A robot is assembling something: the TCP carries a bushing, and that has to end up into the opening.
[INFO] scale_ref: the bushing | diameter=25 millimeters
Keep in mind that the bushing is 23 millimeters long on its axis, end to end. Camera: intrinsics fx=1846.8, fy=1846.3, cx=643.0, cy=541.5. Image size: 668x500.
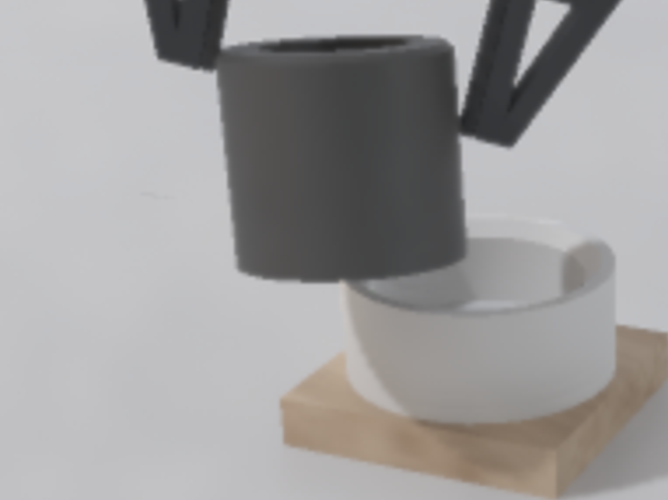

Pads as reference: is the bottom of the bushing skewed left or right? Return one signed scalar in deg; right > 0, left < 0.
+17
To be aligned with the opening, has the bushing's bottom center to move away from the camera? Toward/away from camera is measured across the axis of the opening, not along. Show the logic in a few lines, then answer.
Bottom at (352,258), opening at (478,261)
Gap along the axis ≈ 7.3 mm
Pushed straight in, it lands at (357,319)
Its miss has a component of 53.5 px toward the camera
Scale that way ≈ 3.32 px/mm
Offset = 53.5 / 3.32 = 16.1 mm
Answer: Yes
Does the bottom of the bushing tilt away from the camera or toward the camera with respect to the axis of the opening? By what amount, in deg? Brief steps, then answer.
If it were straight, the bushing would be seen about 69° from end-on
It's seen about 79° from end-on
Its top leans 79 - 69 = 10° away from the camera, so its bottom points toward the camera
Answer: Toward, 10°
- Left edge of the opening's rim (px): (368,265)
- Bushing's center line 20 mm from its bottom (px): (337,70)
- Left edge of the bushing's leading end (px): (236,264)
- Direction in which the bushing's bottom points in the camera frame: [0.03, 0.94, 0.34]
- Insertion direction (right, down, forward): [-0.01, 0.86, 0.50]
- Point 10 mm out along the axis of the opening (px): (474,180)
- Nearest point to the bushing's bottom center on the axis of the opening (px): (475,203)
